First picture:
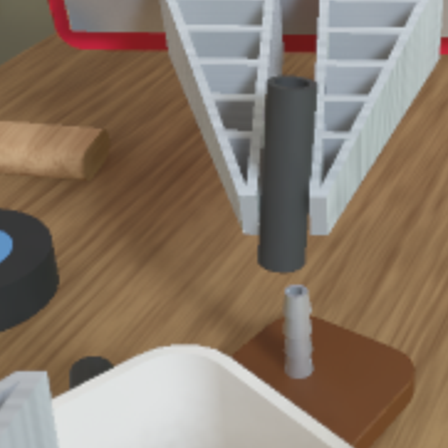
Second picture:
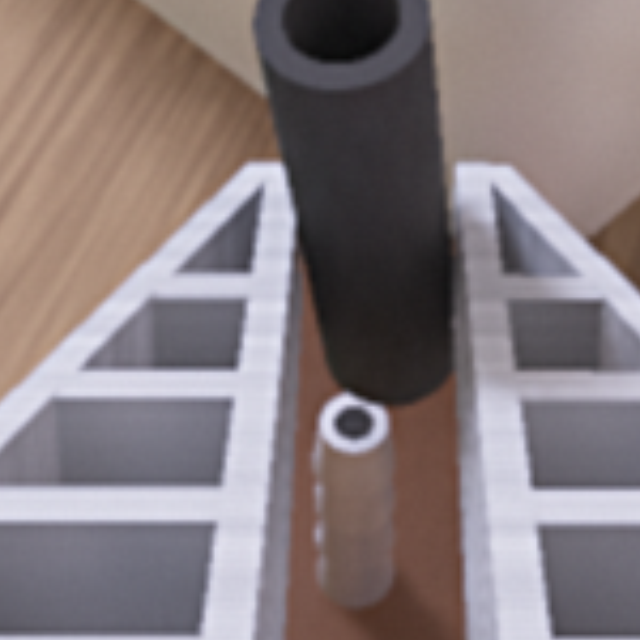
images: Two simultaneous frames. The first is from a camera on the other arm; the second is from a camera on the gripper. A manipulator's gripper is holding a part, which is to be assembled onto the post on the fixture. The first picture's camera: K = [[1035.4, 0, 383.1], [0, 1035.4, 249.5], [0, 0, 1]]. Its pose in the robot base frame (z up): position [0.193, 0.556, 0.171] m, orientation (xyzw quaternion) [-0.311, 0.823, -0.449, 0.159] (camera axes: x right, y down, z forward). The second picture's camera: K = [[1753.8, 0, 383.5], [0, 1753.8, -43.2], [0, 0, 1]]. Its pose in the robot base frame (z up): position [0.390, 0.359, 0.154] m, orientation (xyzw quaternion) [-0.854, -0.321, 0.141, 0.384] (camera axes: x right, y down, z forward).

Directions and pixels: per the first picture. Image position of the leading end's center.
x=281, y=262
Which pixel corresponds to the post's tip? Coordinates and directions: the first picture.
x=296, y=290
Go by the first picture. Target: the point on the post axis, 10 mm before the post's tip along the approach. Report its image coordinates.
x=294, y=255
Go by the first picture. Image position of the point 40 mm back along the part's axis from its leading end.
x=291, y=92
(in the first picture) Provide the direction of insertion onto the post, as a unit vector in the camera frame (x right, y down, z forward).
[-0.02, 0.84, 0.55]
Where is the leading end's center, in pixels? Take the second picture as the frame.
x=392, y=345
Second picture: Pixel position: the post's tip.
x=354, y=422
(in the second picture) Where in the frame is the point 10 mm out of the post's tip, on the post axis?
x=353, y=349
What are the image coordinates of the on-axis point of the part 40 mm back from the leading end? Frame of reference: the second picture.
x=344, y=37
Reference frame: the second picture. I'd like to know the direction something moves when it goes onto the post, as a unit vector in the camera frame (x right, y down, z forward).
[-0.01, 0.75, 0.66]
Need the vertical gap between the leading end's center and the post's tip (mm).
8.7 mm
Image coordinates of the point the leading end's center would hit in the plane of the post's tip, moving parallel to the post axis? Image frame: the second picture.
x=391, y=408
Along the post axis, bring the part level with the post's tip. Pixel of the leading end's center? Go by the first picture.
x=282, y=294
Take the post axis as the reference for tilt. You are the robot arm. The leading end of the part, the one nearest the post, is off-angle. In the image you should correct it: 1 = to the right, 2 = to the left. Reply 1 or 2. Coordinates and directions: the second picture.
2
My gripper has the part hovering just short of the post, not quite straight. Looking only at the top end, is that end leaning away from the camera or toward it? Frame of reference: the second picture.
Toward the camera.
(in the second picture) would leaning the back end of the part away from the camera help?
yes
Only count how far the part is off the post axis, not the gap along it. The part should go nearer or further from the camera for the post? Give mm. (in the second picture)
Nearer, 1.3 mm.
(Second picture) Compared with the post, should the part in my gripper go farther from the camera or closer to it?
It should go closer to the camera.
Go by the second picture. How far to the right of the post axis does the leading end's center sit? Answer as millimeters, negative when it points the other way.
3.1
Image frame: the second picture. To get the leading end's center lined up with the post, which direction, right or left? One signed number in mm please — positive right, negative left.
-3.1
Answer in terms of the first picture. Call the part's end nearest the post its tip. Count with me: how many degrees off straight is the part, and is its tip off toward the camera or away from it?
8 degrees, toward the camera.
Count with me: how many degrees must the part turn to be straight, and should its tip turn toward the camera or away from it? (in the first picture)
8 degrees, away from the camera.
